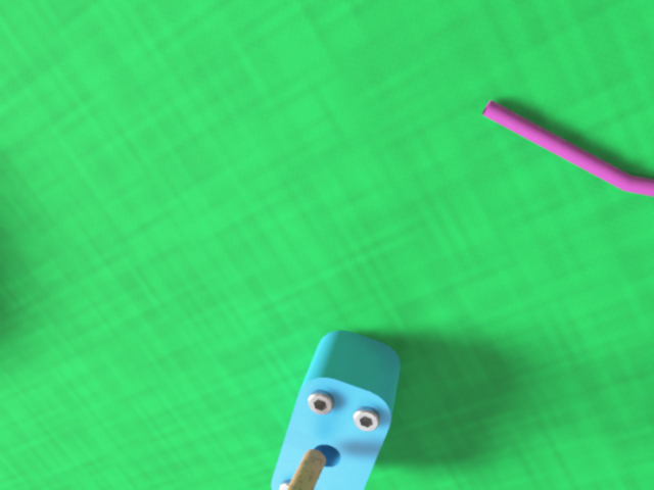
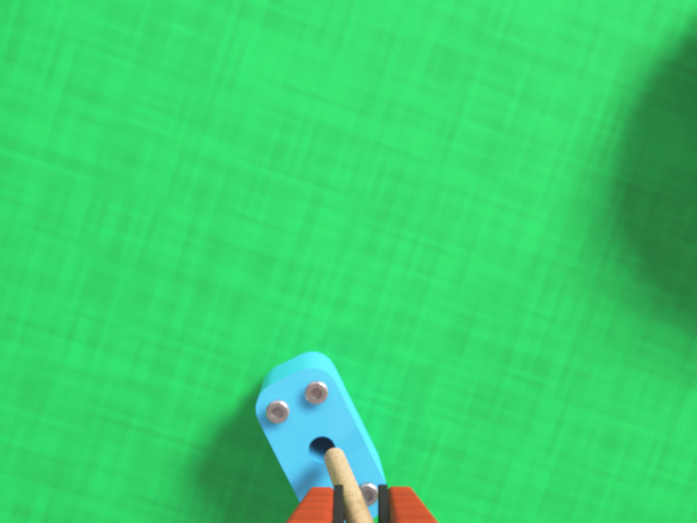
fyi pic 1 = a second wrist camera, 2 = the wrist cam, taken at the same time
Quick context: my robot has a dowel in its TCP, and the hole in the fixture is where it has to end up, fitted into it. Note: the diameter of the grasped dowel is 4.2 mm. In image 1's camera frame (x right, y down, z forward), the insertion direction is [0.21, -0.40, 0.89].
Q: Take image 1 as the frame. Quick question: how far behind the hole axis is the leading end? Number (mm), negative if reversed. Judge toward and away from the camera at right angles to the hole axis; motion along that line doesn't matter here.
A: -1.6
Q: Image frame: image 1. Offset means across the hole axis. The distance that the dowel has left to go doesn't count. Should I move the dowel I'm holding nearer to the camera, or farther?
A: I should move it farther.
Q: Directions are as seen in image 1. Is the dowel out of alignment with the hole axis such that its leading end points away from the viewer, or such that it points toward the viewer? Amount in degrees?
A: Away, 3°
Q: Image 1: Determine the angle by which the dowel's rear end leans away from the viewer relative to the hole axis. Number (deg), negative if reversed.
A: -3
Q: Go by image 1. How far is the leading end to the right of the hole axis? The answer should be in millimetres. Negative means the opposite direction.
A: -1.9
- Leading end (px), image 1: (315, 458)
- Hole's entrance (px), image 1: (326, 455)
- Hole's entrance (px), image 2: (322, 449)
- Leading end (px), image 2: (334, 457)
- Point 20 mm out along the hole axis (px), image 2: (323, 490)
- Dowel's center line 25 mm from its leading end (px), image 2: (355, 513)
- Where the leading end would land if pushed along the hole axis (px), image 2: (333, 452)
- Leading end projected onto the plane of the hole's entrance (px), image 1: (319, 446)
